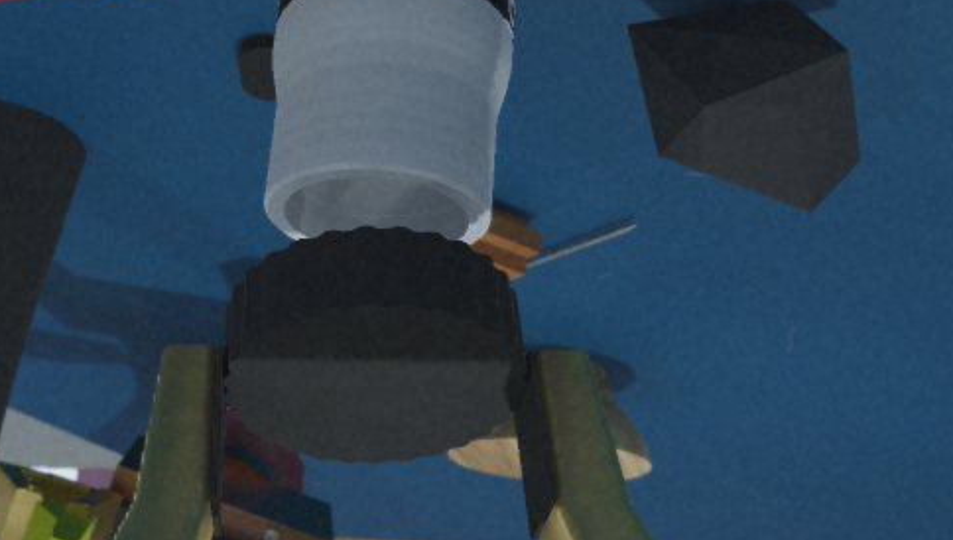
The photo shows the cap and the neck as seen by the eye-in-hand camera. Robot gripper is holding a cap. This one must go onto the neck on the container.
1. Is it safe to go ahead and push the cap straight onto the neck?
Not yet. Swing the cap's back end 7° left and 17° to the far side, pivoting on its leading end. Shift the cap 0.0006 m left and 0.0062 m to the far side. Then slide it straight on.
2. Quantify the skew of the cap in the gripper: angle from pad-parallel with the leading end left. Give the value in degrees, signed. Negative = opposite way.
0
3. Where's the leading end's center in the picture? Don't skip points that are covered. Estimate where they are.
[370, 319]
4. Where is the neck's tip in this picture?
[375, 219]
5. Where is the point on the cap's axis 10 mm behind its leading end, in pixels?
[373, 379]
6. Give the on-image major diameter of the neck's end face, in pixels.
217
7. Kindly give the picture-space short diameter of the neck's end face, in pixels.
90
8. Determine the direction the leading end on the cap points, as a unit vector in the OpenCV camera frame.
[0.03, -0.81, 0.58]
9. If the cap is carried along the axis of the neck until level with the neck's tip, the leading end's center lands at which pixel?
[381, 202]
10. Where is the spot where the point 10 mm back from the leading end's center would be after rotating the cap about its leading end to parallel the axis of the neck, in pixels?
[363, 387]
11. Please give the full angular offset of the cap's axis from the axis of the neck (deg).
18
